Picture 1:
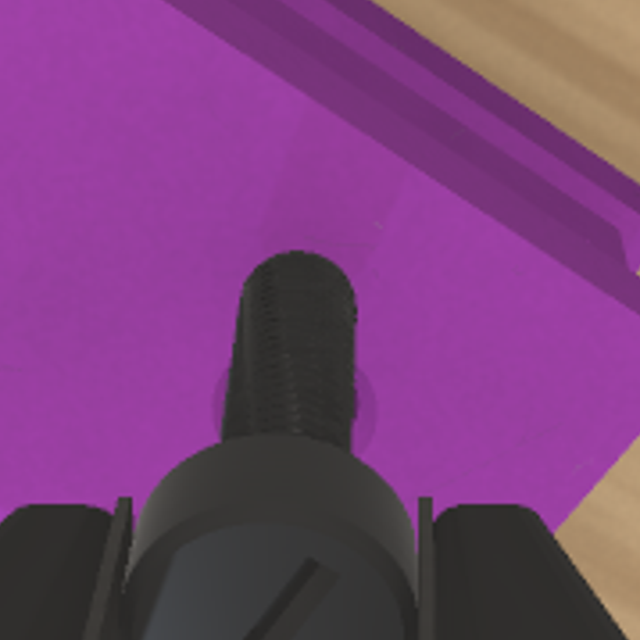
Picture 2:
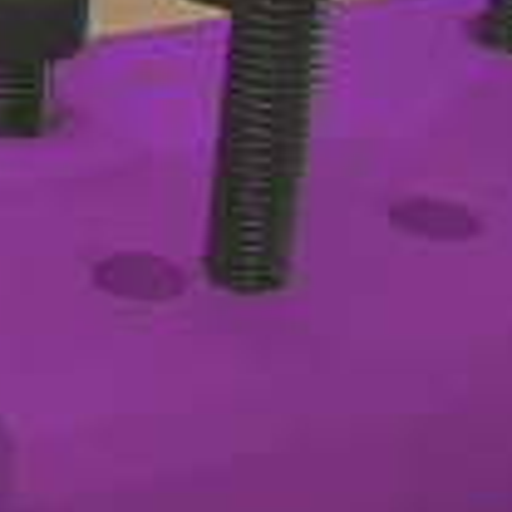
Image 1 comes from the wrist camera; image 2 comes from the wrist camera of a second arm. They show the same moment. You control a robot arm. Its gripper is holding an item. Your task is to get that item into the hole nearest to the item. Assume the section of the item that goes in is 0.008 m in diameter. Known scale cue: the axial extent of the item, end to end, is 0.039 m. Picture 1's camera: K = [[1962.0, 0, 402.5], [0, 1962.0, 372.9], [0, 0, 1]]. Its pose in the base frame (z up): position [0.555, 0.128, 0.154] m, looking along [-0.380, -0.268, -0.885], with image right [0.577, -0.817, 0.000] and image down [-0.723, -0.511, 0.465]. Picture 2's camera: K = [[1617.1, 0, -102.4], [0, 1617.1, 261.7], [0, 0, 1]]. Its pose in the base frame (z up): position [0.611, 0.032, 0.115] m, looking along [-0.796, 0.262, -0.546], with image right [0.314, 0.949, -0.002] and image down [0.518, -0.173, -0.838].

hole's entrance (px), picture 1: x=294, y=412
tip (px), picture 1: x=298, y=301
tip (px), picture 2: x=244, y=271
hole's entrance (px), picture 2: x=141, y=265
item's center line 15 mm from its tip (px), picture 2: x=263, y=126
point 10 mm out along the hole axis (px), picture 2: x=150, y=174
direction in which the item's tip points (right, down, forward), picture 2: [0.01, 0.83, 0.55]
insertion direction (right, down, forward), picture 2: [0.00, 0.84, 0.55]
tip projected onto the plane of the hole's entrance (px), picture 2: x=239, y=306
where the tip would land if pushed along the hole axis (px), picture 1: x=301, y=277

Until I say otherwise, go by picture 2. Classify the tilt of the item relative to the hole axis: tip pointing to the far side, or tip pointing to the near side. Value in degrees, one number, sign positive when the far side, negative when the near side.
0

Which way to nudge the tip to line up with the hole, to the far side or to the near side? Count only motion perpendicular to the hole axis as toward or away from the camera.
far side
